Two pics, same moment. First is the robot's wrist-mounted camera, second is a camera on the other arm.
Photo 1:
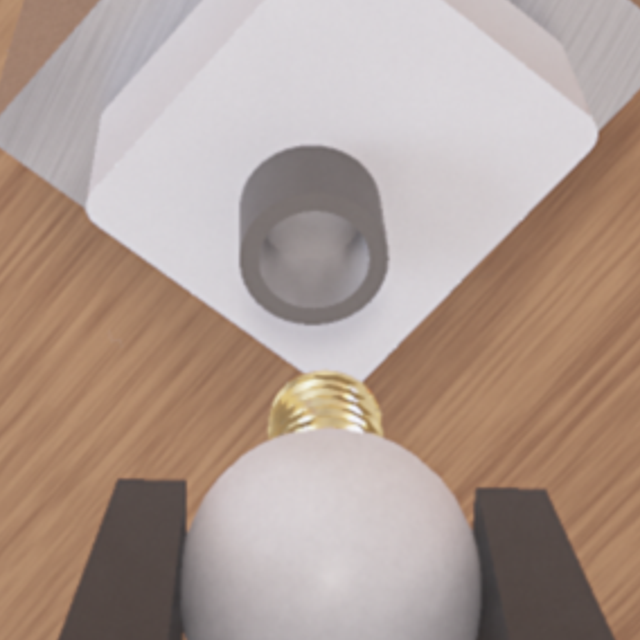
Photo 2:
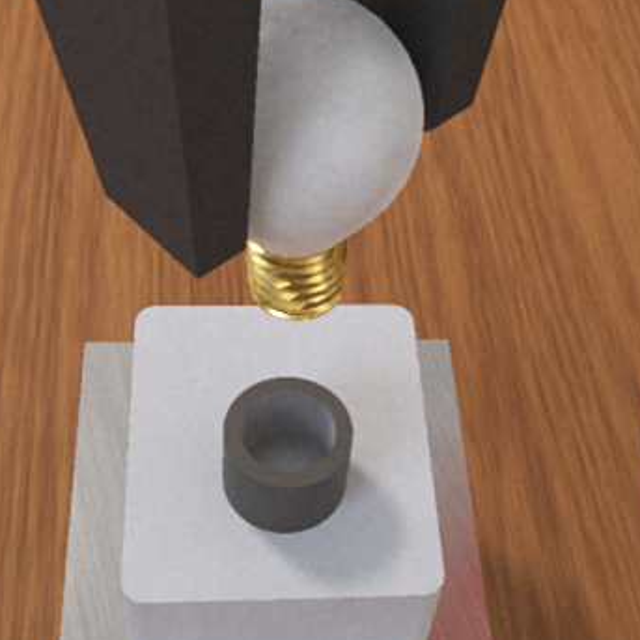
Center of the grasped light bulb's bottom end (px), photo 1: (324, 416)
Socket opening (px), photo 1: (314, 260)
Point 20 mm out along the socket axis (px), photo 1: (321, 351)
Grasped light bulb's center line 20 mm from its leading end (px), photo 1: (328, 532)
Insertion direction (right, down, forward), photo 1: [-0.02, -0.32, 0.95]
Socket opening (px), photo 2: (288, 430)
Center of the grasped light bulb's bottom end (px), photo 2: (297, 285)
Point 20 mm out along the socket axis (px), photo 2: (294, 346)
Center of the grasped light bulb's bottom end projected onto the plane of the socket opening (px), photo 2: (287, 430)
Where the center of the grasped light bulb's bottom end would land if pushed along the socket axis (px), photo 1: (313, 259)

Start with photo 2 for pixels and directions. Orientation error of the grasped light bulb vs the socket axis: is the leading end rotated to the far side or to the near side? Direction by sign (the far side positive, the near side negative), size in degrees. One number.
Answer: -1

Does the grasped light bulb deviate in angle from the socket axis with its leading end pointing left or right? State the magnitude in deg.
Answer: 3 deg right
